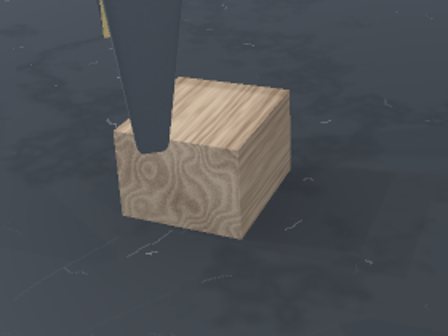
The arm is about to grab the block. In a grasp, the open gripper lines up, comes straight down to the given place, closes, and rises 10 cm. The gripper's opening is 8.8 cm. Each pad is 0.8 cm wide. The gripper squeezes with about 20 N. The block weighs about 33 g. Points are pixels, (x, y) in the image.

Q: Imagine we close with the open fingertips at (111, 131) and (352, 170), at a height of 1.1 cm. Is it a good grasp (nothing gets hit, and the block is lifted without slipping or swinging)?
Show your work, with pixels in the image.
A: Way in: clear.
The fingers overlap it by 1.9 cm from their tips.
Width at the pads: 4.0 cm
Once gripped, the pads press on it head-on.
Weight: about 33 g
Center of mass: (207, 151), 0.9 cm horizontally from the middle of where it's gripped
The pads can hold that.
Answer: Yes
